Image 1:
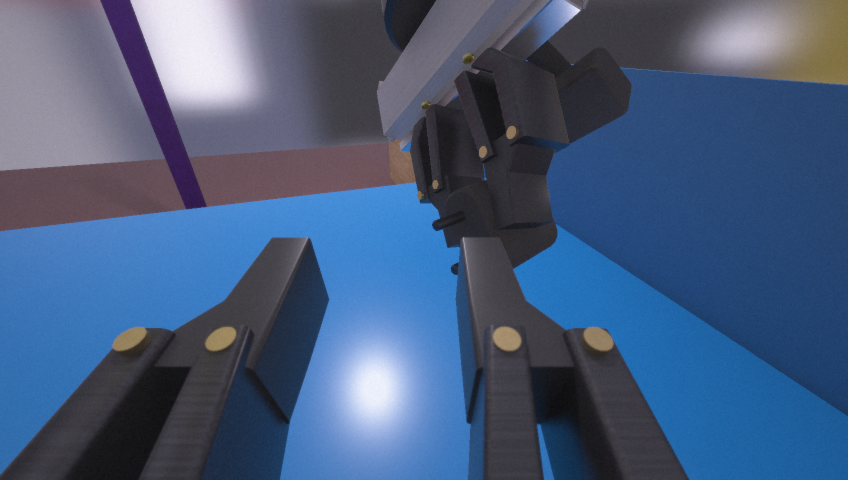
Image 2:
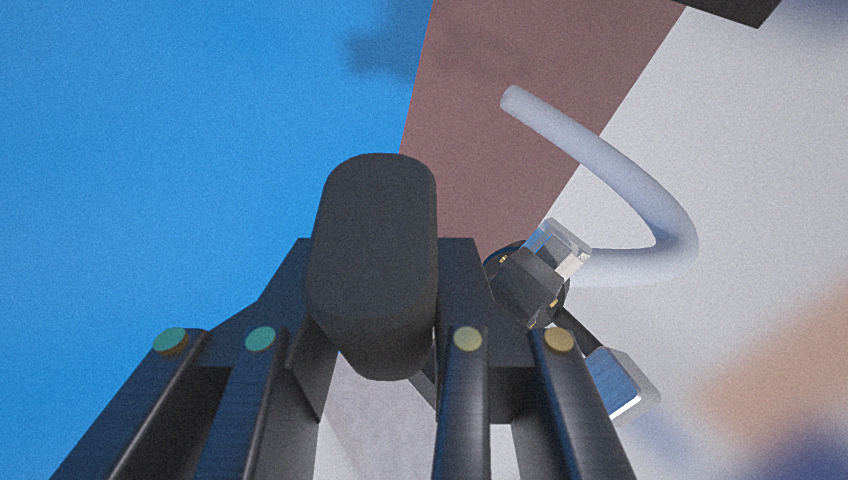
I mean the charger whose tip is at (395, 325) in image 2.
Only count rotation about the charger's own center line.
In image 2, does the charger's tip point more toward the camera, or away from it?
Away
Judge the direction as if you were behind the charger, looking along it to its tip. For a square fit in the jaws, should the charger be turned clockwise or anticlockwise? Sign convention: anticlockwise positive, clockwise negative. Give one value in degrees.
0.0
